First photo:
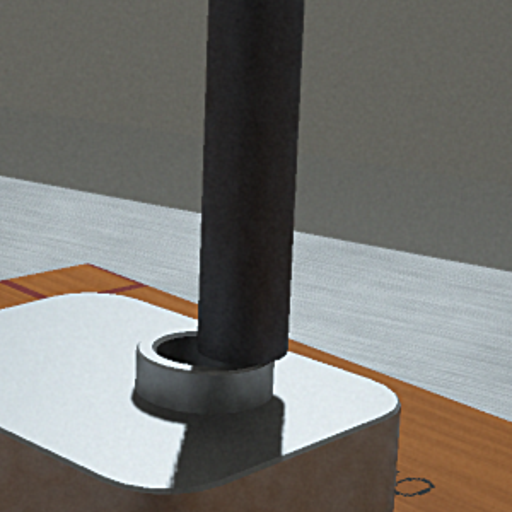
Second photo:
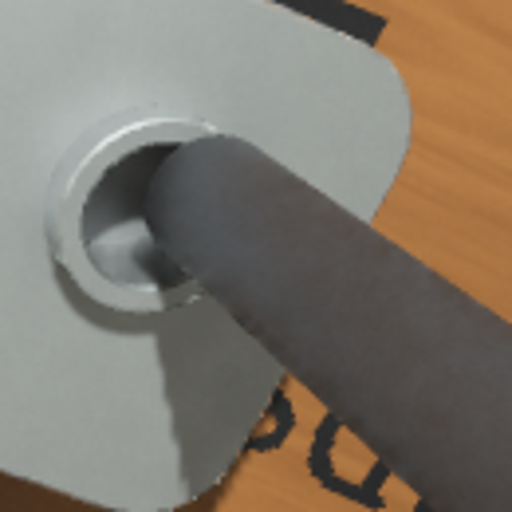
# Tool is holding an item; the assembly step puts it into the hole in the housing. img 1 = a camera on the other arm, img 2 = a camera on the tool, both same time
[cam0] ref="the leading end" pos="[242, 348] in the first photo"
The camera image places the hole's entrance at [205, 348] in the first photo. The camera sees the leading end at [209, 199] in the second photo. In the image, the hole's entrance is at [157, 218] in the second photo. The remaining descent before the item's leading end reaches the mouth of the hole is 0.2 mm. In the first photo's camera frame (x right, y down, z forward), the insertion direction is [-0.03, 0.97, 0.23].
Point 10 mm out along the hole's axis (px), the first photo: [207, 282]
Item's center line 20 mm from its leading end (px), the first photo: [247, 216]
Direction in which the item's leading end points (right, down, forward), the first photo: [-0.02, 0.97, 0.24]
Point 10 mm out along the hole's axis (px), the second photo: [186, 244]
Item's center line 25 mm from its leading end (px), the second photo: [295, 270]
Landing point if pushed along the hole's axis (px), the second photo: [209, 199]
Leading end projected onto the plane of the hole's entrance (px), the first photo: [242, 350]
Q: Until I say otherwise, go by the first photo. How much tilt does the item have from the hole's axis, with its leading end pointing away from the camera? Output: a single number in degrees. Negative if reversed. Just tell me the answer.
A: 1
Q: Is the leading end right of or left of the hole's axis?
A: Right
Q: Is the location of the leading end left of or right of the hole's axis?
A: Right
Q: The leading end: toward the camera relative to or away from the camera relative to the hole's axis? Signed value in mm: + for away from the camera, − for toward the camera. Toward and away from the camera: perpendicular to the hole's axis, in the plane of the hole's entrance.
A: 0
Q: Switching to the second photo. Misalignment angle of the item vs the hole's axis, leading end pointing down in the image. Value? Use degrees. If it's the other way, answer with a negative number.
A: -1
